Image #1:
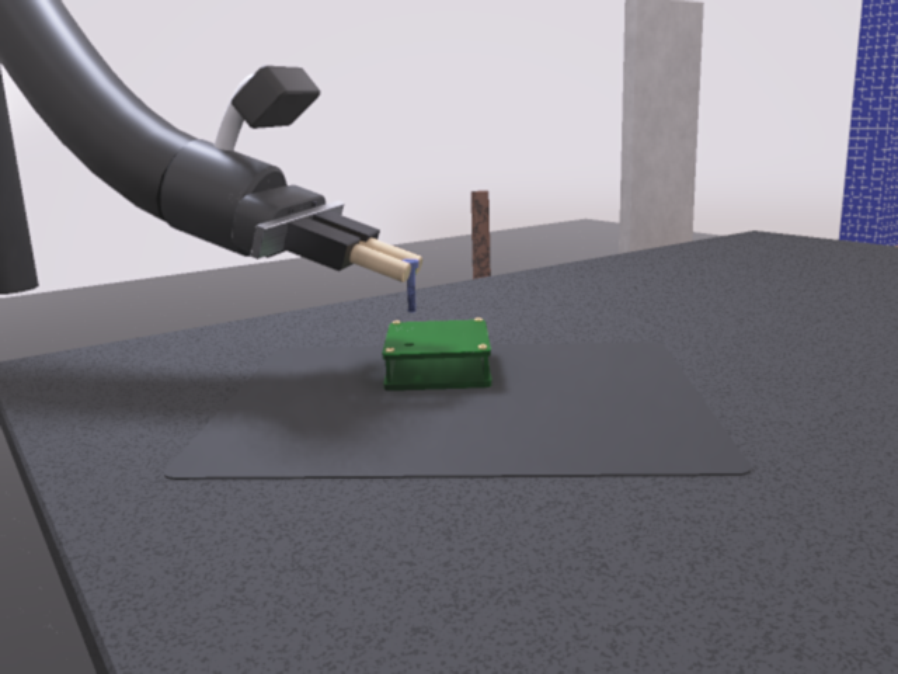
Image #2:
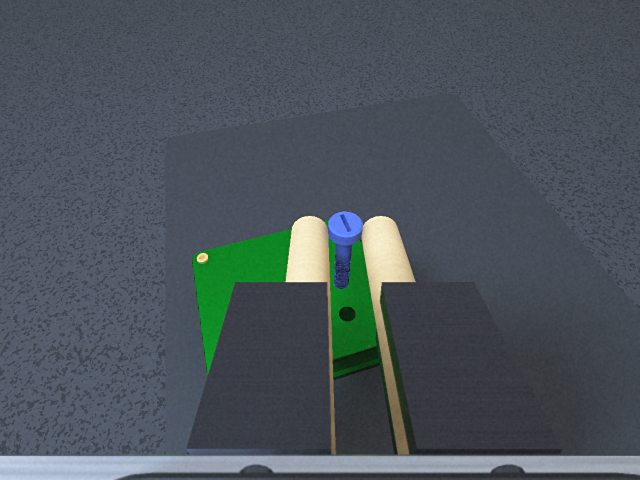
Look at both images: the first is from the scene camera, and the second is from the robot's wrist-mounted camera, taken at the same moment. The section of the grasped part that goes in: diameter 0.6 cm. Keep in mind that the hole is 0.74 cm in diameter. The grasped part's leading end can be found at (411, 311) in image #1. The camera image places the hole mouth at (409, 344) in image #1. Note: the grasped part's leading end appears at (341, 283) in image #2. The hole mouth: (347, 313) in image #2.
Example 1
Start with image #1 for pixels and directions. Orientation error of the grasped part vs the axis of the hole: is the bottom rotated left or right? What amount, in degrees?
1° left

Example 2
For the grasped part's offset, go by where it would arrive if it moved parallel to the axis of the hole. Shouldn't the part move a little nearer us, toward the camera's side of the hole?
Yes

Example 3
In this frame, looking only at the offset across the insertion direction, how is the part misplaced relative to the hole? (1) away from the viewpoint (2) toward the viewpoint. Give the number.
1

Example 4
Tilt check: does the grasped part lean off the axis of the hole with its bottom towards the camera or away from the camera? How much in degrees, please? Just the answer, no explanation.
1° away
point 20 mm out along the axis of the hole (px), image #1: (407, 316)
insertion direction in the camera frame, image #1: [0.03, 0.96, 0.27]
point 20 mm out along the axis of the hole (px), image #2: (349, 290)
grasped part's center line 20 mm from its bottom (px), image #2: (343, 252)
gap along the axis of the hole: 22.5 mm
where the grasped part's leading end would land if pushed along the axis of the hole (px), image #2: (339, 310)
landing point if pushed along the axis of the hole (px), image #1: (413, 343)

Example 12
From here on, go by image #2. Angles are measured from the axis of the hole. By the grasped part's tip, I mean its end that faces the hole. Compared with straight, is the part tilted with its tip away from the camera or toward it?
It's tilted with its tip toward the camera.

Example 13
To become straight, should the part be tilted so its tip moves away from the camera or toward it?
It should be tilted so its tip moves away from the camera.
